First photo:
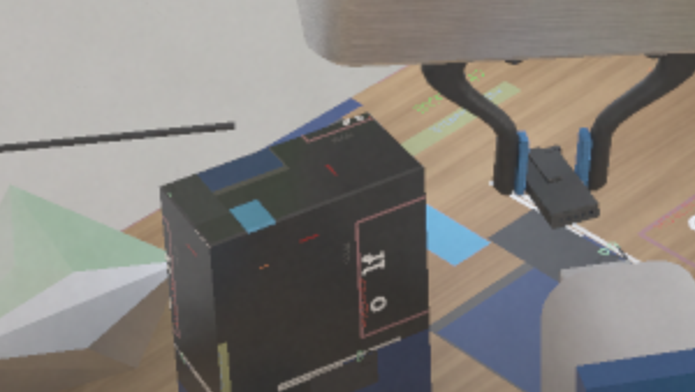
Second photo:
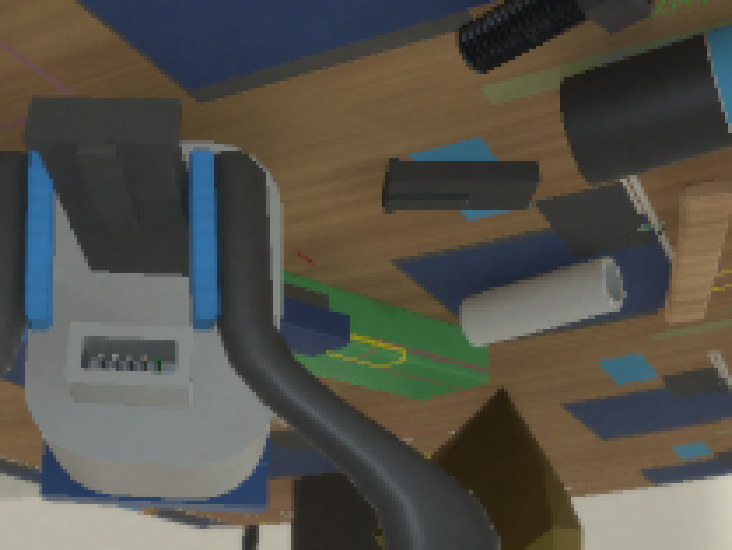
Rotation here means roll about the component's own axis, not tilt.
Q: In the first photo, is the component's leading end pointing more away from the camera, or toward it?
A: Toward
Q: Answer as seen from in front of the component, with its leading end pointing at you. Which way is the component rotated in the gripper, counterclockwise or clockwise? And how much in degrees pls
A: Counterclockwise, 8°
